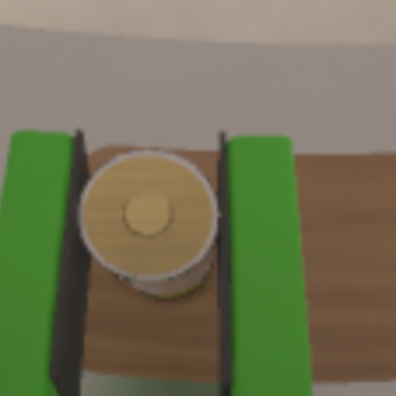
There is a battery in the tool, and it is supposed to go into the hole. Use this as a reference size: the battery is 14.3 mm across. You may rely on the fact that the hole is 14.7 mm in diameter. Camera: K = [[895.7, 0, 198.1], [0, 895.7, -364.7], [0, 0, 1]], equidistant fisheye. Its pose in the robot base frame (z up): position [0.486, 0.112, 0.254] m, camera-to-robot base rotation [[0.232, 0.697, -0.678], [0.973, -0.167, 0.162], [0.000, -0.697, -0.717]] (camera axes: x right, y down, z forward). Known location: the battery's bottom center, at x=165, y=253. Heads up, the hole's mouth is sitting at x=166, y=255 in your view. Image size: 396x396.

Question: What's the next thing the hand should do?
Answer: It's lined up and straight, so push it straight in.
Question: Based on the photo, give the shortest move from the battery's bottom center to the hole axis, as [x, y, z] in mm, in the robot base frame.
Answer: [0.0, 0.0, 0.0]
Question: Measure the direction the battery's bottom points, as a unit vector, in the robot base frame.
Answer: [0.00, 0.00, -1.00]
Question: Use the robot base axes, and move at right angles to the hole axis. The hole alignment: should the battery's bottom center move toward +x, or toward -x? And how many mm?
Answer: 0.0 mm
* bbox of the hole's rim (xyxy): [118, 211, 213, 299]
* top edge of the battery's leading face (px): x=165, y=209
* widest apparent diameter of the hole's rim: 96 px
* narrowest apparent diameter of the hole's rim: 87 px
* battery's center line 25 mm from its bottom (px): x=158, y=238
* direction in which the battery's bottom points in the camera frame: [0.00, 0.70, 0.72]
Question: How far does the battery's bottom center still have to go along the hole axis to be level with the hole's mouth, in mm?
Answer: Hard to tell from nearly end-on: about 0 to 9 mm. A side view would settle it.
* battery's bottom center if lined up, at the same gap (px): x=165, y=253
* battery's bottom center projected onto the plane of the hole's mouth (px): x=166, y=255
